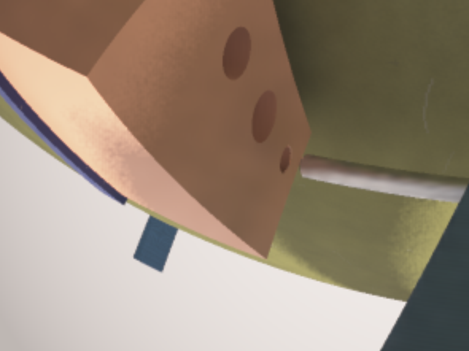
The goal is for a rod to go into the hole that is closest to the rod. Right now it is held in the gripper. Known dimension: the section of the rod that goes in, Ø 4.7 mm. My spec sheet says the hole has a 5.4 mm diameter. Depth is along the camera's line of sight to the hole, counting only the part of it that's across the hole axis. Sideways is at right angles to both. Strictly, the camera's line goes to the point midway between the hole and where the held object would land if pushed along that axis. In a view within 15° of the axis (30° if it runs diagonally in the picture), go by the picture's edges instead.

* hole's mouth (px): (286, 159)
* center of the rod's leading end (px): (303, 164)
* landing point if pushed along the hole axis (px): (286, 160)
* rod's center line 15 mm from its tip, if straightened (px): (376, 183)

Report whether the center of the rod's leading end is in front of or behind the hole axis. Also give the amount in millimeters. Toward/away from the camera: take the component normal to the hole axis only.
0 mm

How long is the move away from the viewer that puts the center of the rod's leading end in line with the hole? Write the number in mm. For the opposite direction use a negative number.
0

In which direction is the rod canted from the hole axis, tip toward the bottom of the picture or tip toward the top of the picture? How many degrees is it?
3.4° down

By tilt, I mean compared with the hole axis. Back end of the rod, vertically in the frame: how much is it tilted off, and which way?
3.4°, up

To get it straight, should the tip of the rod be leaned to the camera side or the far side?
Lean it 9.4° to the camera side.

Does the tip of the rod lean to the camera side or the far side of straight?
It leans to the far side, by 9.4°.
